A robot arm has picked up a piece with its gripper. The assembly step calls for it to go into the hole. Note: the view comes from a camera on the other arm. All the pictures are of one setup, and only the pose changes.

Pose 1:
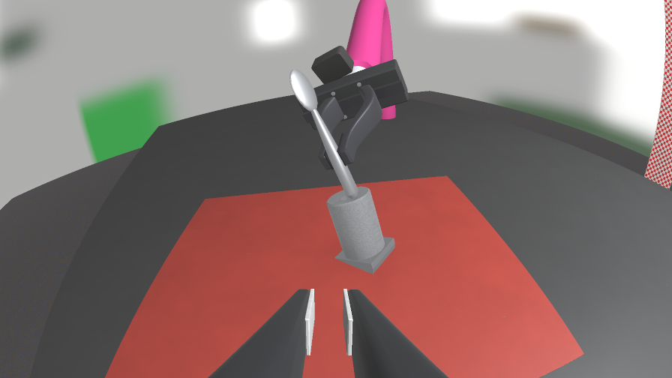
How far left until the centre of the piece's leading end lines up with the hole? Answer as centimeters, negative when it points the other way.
+0.7

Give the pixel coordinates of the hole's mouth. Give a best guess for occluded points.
[346, 197]

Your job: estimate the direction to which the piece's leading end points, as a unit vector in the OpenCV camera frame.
[0.42, 0.88, 0.23]

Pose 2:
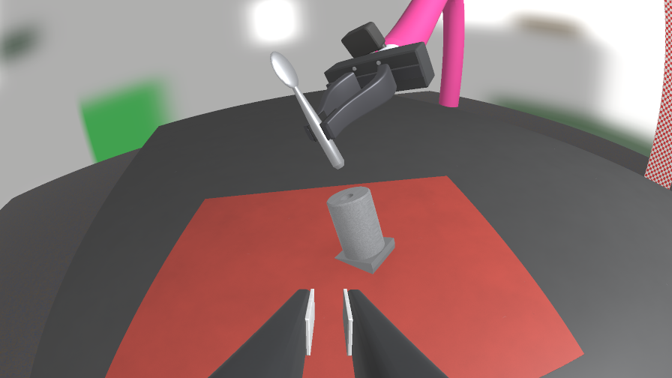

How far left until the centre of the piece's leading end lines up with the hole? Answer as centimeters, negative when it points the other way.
+0.3

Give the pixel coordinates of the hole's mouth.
[346, 197]

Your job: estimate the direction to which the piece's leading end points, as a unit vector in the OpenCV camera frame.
[0.49, 0.85, 0.21]

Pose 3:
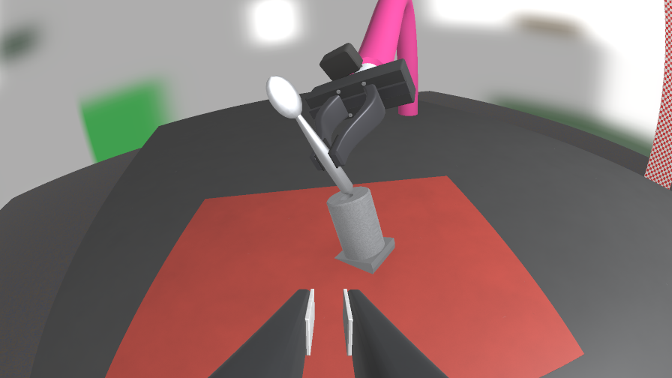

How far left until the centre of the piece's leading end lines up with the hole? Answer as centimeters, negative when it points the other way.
+0.4

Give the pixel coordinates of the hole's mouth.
[346, 197]

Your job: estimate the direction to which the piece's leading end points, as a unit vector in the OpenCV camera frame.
[0.53, 0.76, 0.38]

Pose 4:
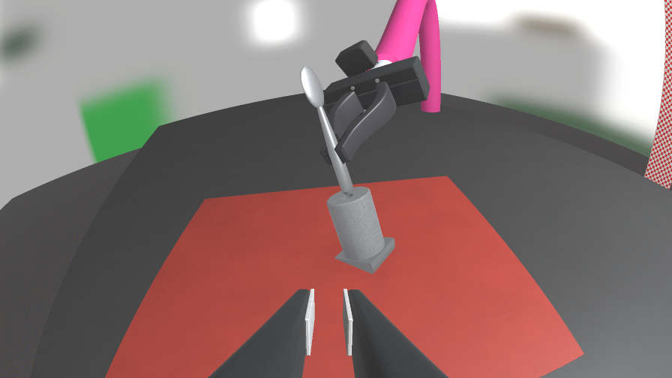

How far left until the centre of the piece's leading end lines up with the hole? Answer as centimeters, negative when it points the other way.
+0.3

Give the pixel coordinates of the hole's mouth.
[346, 197]

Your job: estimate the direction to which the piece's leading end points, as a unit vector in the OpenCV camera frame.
[0.32, 0.91, 0.26]

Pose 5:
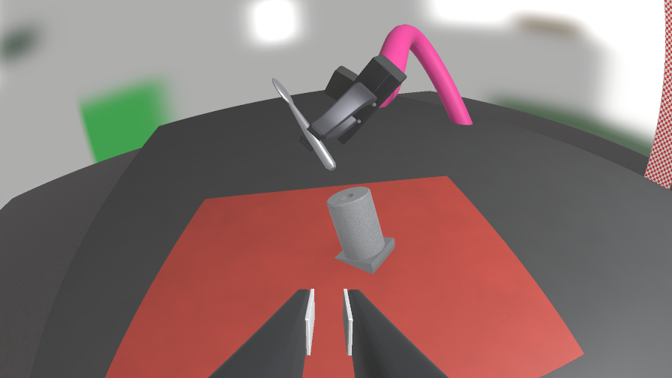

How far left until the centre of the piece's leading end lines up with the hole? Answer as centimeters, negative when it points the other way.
-0.4

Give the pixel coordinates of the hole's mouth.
[346, 197]

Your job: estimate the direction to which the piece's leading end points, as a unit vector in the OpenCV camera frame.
[0.52, 0.83, -0.21]
